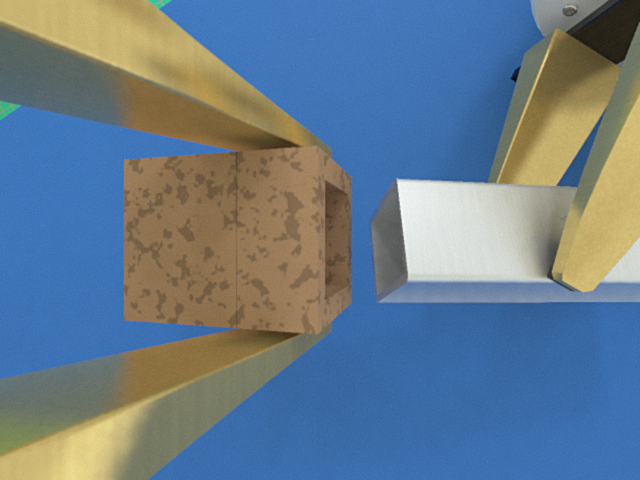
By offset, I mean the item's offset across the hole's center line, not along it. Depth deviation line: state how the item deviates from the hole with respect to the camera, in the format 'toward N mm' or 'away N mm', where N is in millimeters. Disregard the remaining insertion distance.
away 6.4 mm

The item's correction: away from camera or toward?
Toward the camera.

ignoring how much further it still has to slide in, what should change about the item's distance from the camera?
make it closer

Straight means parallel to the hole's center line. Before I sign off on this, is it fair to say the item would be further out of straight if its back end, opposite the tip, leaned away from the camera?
Yes

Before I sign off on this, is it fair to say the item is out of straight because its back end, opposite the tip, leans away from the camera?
Yes

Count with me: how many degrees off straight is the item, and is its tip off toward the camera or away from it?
23 degrees, toward the camera.

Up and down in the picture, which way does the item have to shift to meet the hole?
Up

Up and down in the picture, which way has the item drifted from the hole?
Down
